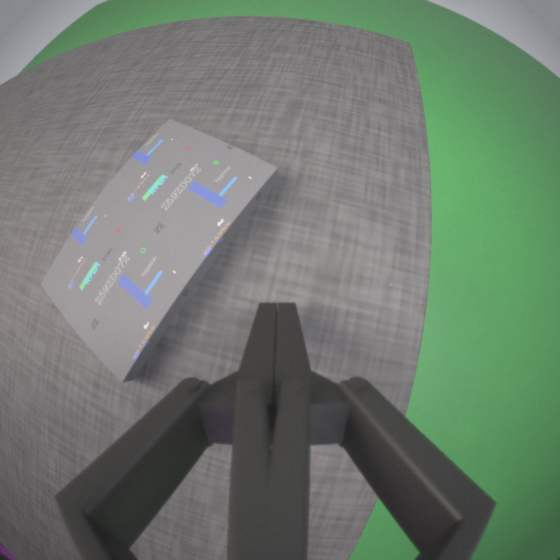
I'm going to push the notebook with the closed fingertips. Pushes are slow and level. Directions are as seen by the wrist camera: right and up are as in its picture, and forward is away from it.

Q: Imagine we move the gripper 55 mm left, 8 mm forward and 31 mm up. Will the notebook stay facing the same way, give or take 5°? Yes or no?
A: Yes

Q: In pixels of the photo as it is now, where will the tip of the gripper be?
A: [169, 254]

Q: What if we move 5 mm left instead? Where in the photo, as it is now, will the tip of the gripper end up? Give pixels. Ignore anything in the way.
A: [266, 319]
